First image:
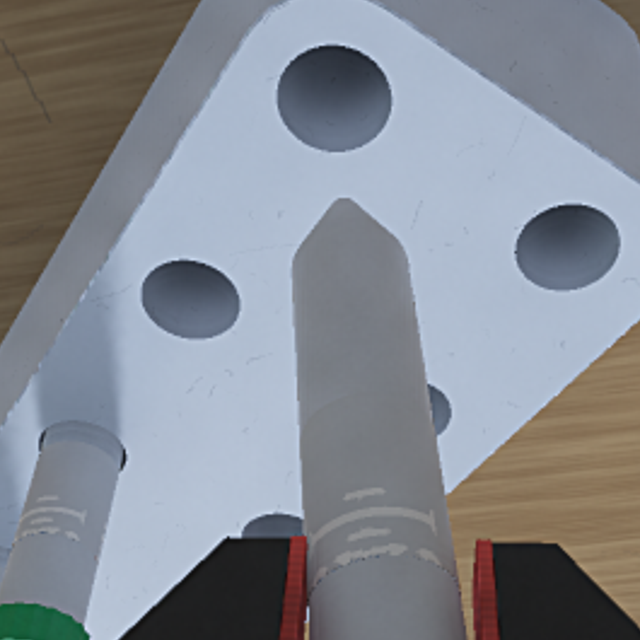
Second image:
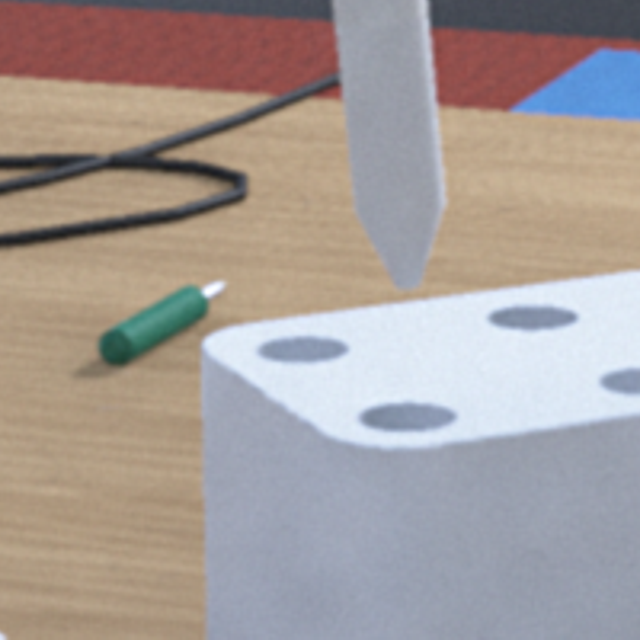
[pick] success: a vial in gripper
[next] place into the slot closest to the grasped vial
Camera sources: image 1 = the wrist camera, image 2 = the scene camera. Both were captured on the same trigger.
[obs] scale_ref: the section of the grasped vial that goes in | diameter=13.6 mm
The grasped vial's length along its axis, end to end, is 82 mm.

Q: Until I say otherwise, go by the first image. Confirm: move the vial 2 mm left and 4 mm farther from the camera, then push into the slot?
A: No. That move goes the wrong way. Tilt the vial's back end 6° left, pivoting on its leading end. Shift the vial 2 mm left and 4 mm closer to the camera. Then slide it straight in.
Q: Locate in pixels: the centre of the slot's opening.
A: (334, 100)
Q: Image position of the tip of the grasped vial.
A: (343, 209)
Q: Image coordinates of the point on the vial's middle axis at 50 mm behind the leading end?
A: (375, 514)
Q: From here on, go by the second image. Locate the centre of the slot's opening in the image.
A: (407, 417)
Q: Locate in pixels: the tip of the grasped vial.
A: (408, 287)
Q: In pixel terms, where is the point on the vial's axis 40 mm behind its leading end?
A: (381, 21)
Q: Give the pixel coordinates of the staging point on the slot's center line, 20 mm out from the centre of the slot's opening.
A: (405, 286)
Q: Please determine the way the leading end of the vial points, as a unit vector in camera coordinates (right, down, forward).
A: [0.09, 0.99, 0.12]
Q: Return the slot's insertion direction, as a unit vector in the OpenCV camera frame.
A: [0.01, 0.99, 0.17]
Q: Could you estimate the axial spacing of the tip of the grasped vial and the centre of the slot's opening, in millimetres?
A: 19 mm
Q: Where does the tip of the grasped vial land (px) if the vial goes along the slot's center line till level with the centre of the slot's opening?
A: (409, 408)
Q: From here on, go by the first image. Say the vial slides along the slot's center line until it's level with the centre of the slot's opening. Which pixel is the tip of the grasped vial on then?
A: (349, 127)
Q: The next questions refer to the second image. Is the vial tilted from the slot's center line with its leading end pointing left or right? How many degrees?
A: Right, 5°
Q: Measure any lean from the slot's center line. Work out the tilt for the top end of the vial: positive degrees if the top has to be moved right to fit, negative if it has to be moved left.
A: +5°
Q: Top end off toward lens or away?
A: away
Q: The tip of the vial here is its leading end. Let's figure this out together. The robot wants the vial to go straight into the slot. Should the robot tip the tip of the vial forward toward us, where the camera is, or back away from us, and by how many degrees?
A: Back away from us, 3 degrees.
